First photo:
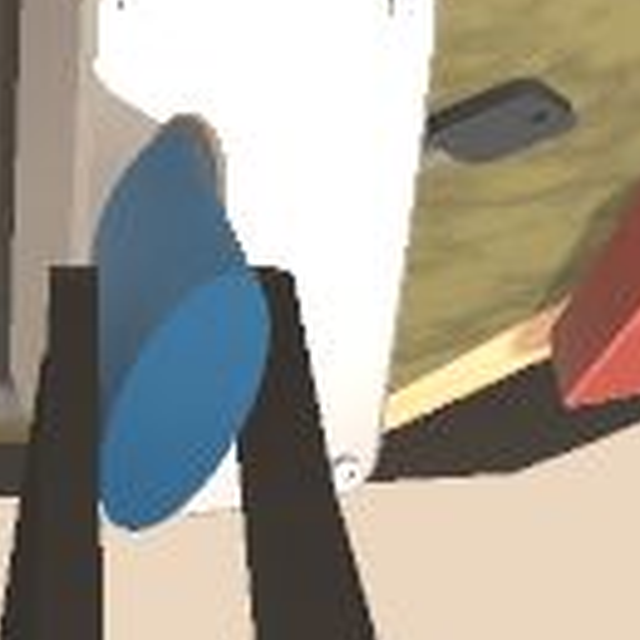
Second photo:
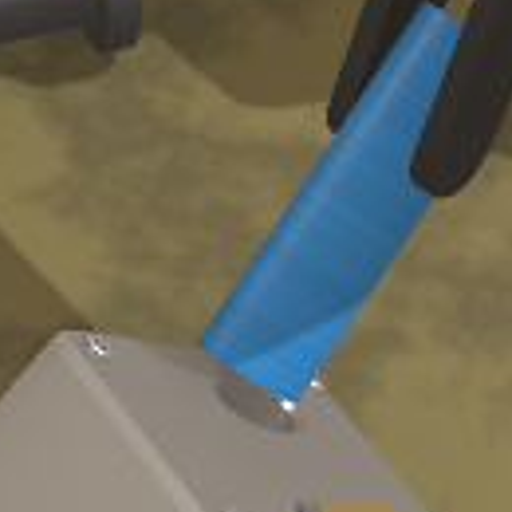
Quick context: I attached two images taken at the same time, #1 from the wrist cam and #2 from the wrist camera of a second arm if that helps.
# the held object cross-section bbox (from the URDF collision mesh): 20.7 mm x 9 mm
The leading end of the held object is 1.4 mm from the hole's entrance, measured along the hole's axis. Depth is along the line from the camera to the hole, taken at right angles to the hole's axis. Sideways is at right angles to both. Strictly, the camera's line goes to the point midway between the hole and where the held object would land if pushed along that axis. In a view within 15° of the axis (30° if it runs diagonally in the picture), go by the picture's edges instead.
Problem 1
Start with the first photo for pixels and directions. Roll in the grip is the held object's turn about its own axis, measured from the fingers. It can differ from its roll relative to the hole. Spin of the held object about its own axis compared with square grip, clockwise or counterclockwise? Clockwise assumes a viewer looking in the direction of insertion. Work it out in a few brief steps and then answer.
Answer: Across its tip, its midline runs from [106, 203] to [181, 236]
Square in the fingers, that would run from [102, 219] to [185, 220]
So it's rolled about 24° clockwise
So: clockwise

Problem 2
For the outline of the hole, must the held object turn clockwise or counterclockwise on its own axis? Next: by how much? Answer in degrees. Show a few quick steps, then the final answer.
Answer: Across its tip, its midline runs from [106, 203] to [181, 236]
Matched to the hole, that would run from [102, 219] to [185, 221]
So it's rolled about 23° clockwise
So: 23 degrees counterclockwise

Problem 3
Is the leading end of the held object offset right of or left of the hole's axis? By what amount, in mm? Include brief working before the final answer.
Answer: Tip at [144, 220], hole at [180, 210]
Gap along the axis ≈ 1.4 mm
Pushed straight in, it lands at [140, 215]
Its miss has a component of 39.8 px left
Scale that way ≈ 8.9 px/mm
Offset = 39.8 / 8.9 = 4.5 mm
So: 4.5 mm left

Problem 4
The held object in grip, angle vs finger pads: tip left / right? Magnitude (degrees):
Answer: 0 degrees

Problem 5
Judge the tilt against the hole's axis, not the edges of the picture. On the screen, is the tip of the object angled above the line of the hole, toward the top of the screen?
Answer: No

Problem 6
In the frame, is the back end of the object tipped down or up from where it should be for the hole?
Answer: up

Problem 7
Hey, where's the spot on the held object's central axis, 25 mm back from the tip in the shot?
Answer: [157, 282]

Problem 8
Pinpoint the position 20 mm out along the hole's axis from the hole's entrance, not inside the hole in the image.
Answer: [240, 285]

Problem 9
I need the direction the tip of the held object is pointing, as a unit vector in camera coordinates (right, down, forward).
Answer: [-0.02, -0.24, 0.97]

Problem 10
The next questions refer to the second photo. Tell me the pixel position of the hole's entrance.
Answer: [260, 404]

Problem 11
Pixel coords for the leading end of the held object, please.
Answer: [247, 374]

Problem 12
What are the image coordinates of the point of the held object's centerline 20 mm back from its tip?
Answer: [325, 257]

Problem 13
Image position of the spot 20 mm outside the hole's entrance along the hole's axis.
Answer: [353, 303]

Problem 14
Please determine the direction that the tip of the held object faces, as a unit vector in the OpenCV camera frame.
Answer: [-0.55, 0.83, 0.12]

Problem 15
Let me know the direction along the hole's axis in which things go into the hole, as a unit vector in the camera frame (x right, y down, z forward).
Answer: [-0.61, 0.70, 0.36]

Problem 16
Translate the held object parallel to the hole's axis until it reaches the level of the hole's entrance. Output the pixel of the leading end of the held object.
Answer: [240, 381]
